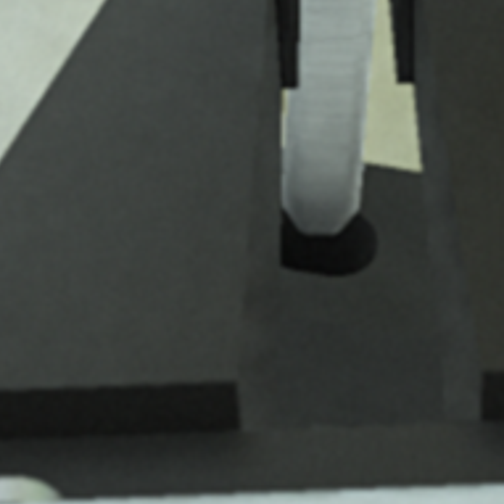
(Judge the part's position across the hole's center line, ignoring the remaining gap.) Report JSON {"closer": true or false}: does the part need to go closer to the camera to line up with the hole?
{"closer": true}

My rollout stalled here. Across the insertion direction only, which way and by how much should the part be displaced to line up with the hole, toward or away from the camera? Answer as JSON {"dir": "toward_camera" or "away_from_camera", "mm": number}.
{"dir": "toward_camera", "mm": 1.9}

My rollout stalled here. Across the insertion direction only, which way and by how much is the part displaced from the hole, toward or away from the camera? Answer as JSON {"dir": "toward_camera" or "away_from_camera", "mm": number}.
{"dir": "away_from_camera", "mm": 1.9}

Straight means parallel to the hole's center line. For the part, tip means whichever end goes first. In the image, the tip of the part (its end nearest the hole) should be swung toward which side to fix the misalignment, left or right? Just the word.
left

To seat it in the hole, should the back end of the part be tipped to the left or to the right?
right

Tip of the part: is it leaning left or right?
Right.

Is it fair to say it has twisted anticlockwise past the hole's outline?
Yes

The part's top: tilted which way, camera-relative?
Away from the camera.
